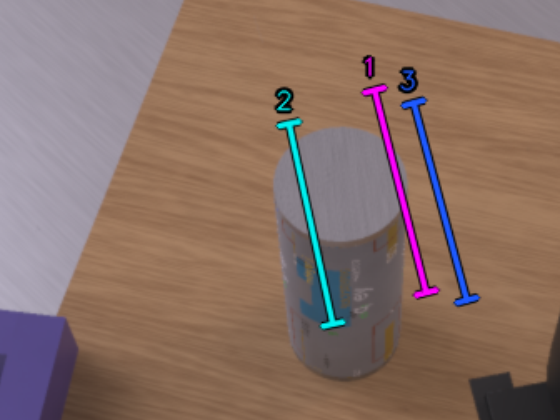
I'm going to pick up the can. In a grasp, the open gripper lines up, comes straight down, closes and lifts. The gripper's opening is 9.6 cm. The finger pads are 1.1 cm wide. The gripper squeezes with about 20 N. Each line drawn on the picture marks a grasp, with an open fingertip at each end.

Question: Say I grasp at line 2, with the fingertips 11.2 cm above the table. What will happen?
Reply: It's held firmly, and lifts cleanly.
